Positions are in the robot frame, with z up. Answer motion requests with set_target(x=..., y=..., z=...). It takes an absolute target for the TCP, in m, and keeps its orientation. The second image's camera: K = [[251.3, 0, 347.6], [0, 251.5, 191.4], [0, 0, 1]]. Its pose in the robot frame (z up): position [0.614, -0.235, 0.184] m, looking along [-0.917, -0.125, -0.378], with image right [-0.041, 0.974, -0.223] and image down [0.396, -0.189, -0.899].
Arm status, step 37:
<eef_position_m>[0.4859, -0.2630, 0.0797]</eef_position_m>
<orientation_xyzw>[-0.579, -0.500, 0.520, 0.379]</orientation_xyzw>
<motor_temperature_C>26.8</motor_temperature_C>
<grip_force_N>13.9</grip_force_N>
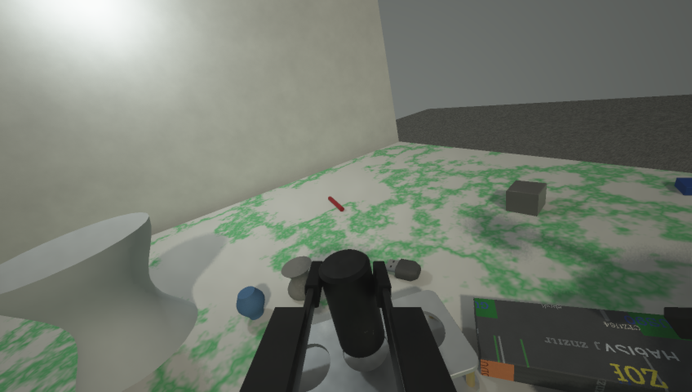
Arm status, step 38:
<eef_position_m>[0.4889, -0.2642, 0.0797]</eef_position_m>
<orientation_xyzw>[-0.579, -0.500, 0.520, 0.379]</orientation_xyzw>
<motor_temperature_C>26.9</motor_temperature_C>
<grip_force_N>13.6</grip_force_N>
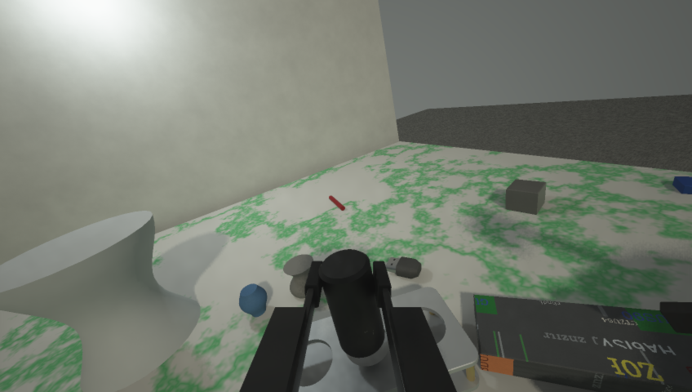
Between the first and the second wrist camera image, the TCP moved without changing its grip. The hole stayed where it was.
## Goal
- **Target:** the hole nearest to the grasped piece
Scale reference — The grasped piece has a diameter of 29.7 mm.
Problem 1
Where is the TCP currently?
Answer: [0.4889, -0.2642, 0.0797]
